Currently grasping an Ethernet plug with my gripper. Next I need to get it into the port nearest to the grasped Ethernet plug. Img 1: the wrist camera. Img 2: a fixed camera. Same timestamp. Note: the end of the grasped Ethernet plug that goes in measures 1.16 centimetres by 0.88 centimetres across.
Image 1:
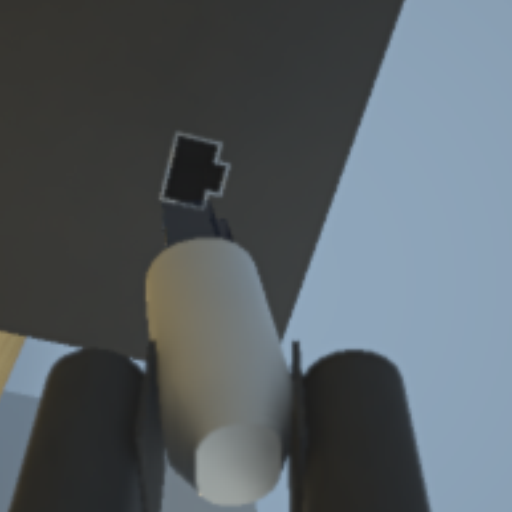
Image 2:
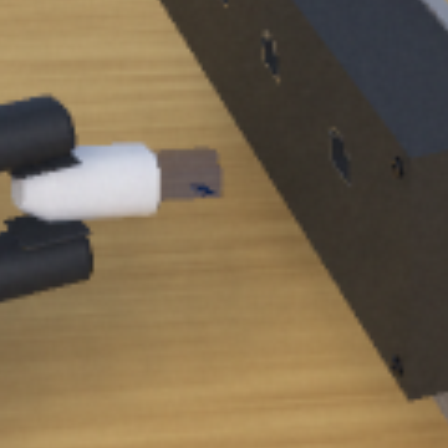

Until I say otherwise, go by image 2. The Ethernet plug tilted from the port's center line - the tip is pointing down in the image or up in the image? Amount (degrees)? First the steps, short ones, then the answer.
Tip at (213, 174)
30 mm back along its center line: (81, 182)
If it were straight, that would be at (80, 203)
The difference has a component of 19.6 px up in the image
At about 4.7 px/mm, that's 19.6 / 4.7 = 4.2 mm
Its rear end leans asin(4.2 / 30) = 8° that way, so its tip points down in the image
So: 8° down

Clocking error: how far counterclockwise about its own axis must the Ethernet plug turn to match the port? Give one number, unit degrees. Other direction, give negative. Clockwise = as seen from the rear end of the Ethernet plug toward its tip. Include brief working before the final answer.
Across its tip, its midline runs from (213, 194) to (214, 155)
Matched to the port, that would run from (211, 191) to (216, 157)
So it's rolled about 15° counterclockwise
So: -15

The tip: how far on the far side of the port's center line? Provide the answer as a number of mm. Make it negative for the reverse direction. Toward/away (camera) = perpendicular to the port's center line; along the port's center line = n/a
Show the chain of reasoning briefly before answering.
Image 2: tip at (213, 174), port at (339, 157)
Image 1: tip at (187, 236), port at (190, 171)
Let g be the gap along the axis, d the offset away from image 2's camera, and s the offset downward in image 2
s ≈ -2.1 mm
In image 2 it looks 27.7 mm out along the axis: 0.96 g + 0.29 d = 27.7
In image 1 it looks 9.0 mm out along the axis: 0.43 g - 0.8 d + 0.41 s = 9.0
Solving: g = 28.0 mm, d = 2.7 mm
So: 2.7

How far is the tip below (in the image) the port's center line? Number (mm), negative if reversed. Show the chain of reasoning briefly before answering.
Tip at (213, 174), port at (339, 157)
Gap along the axis ≈ 28.1 mm
Pushed straight in, it lands at (333, 149)
Its miss has a component of 9.3 px up in the image
Scale that way ≈ 4.51 px/mm
Offset = 9.3 / 4.51 = 2.1 mm
So: -2.1

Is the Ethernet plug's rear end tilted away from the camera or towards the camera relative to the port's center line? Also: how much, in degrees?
6° towards

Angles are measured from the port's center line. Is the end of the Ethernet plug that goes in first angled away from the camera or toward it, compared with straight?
away

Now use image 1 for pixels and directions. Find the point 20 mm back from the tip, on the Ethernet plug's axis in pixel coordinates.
(206, 322)

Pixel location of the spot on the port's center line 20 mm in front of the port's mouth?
(184, 229)

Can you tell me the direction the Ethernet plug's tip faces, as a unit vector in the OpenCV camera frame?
[-0.16, -0.56, 0.81]

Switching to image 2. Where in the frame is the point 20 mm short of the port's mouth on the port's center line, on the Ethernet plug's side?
(253, 175)

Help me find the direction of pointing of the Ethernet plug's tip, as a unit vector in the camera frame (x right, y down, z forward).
[0.92, 0.00, 0.38]

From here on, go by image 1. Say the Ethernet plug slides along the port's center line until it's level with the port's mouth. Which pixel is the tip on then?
(195, 153)
